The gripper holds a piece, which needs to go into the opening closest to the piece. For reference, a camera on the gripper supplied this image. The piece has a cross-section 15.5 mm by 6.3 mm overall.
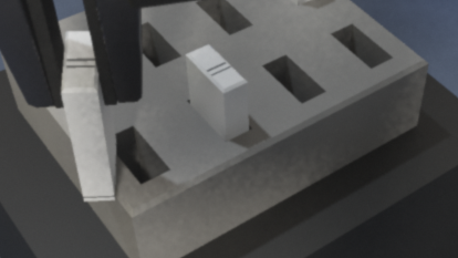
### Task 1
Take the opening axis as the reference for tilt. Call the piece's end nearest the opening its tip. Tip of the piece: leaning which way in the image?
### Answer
Left
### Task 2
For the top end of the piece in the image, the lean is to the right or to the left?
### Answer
right
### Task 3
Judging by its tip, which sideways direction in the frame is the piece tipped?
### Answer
Left
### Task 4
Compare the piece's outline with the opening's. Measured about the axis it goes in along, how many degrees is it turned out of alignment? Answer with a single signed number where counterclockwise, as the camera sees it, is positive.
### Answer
-30 degrees
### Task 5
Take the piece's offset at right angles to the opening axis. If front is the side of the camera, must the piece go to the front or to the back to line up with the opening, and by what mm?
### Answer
To the back, 4.3 mm.
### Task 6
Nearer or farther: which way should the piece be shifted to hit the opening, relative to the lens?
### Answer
Farther
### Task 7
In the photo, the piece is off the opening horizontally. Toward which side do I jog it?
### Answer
The right side
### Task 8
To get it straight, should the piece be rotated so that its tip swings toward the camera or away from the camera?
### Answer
Toward the camera
